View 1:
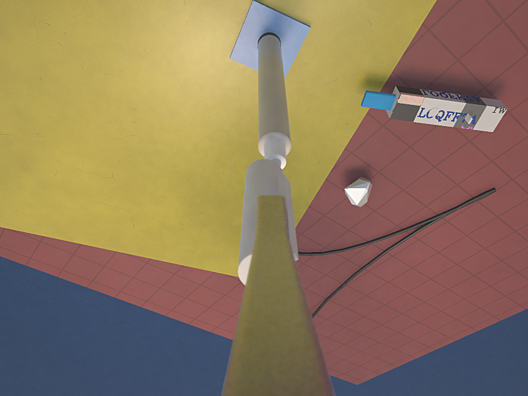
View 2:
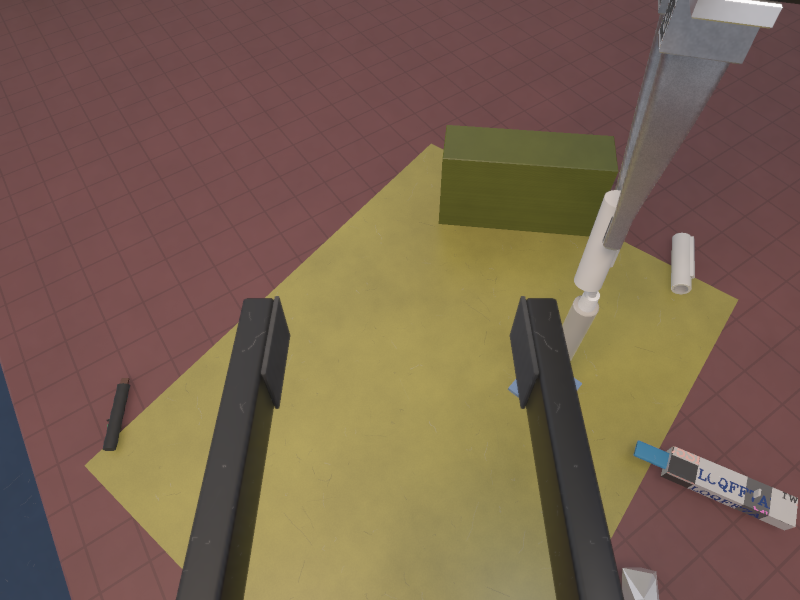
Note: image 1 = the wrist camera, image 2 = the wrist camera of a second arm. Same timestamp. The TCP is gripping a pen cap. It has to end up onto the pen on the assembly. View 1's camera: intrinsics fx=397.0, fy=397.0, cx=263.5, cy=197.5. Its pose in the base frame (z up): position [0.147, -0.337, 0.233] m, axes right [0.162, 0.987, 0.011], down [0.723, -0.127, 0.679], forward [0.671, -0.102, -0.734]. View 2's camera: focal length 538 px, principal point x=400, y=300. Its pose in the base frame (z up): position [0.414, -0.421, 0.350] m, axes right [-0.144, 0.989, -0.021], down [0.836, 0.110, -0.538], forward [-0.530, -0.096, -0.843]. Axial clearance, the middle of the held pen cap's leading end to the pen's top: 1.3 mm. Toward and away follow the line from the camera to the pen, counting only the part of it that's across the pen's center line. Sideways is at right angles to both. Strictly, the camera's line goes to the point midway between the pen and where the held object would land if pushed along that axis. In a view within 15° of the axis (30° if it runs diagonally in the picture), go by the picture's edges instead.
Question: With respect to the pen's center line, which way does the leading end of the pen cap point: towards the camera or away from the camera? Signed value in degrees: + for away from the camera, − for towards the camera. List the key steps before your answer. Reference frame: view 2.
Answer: Leading end at x=587, y=282
20 mm back along its center line: x=599, y=254
If it were straight, that would be at x=598, y=259
The difference has a component of 5.4 px away from the camera
At about 1.57 px/mm, that's 5.4 / 1.57 = 3.4 mm
Its back end leans asin(3.4 / 20) = 10° that way, so its leading end points towards the camera
Answer: -10
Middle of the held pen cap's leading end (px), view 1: x=264, y=175
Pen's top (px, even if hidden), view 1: x=276, y=174
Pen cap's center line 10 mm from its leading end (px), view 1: x=264, y=189
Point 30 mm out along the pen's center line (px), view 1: x=279, y=232
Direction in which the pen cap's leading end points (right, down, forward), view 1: [0.00, -0.54, 0.84]
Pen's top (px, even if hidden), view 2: x=595, y=287
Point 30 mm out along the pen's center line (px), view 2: x=613, y=251
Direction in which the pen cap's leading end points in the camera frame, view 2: [-0.02, 0.68, 0.74]
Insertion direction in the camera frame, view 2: [0.02, 0.54, 0.84]
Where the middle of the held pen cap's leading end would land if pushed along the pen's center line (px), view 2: x=587, y=284
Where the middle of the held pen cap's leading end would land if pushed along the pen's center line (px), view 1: x=264, y=173
